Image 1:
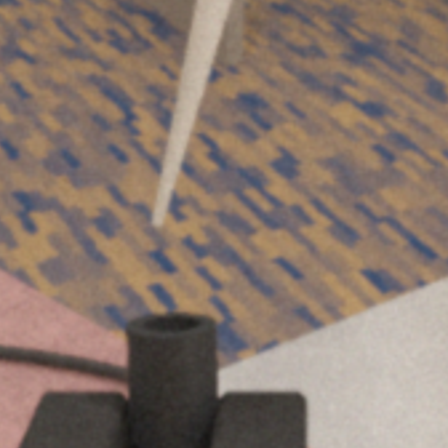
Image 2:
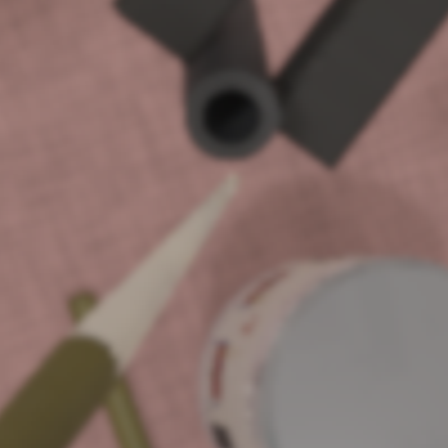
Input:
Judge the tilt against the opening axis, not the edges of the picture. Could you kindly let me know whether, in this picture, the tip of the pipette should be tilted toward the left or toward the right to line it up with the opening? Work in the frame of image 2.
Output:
The tip should be tilted toward the left.
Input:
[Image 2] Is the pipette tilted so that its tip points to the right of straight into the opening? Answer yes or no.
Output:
yes
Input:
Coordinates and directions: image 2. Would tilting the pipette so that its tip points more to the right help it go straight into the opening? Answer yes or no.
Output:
no
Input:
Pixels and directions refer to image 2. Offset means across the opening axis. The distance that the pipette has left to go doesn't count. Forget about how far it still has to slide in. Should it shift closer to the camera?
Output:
Yes
